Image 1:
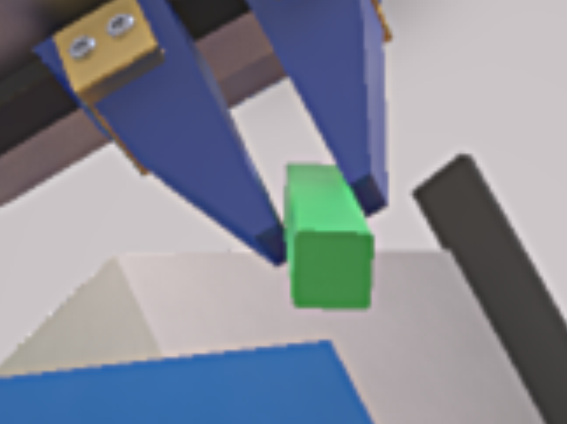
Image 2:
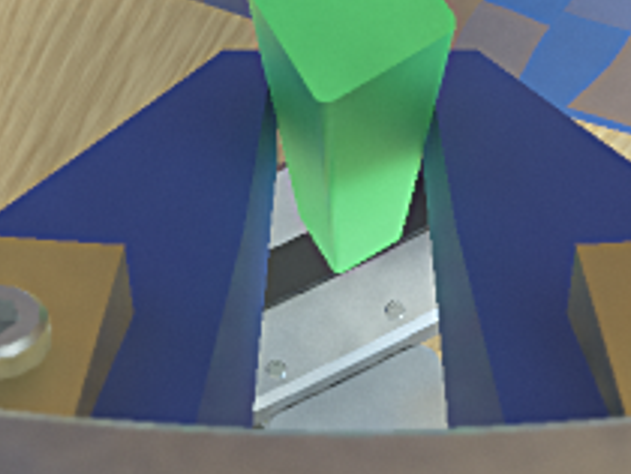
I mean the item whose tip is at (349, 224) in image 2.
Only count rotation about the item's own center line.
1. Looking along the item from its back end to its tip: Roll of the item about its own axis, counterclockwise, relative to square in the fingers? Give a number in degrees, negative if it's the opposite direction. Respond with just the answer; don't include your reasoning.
+32

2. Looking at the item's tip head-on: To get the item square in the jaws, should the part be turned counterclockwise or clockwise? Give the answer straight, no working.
Counterclockwise

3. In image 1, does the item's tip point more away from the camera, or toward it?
Toward

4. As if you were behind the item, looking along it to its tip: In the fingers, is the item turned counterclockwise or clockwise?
Counterclockwise
